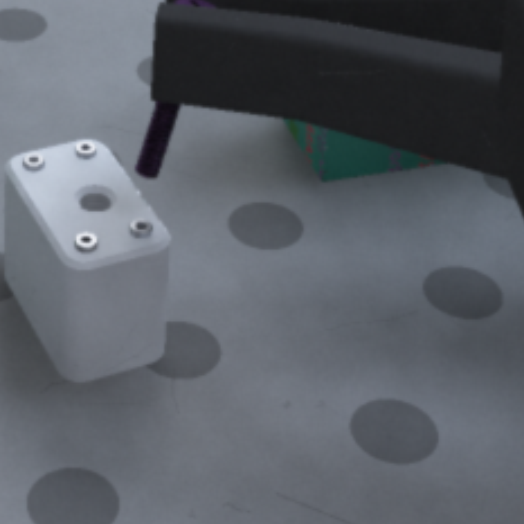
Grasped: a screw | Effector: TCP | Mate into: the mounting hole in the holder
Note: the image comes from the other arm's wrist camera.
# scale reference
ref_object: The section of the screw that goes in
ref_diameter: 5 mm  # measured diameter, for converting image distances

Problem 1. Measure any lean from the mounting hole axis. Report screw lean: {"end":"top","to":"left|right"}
{"end":"top","to":"right"}

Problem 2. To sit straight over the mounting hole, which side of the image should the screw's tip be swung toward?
Right

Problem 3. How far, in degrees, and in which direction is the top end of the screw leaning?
14° to the right

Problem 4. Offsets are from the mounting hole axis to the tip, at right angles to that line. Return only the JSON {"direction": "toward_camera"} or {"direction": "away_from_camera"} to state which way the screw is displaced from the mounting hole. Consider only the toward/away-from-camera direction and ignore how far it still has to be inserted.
{"direction": "toward_camera"}

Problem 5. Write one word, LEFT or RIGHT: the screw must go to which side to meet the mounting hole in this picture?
LEFT

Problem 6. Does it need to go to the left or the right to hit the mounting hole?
left

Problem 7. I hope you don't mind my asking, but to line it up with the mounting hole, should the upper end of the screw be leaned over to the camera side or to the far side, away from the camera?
Camera side
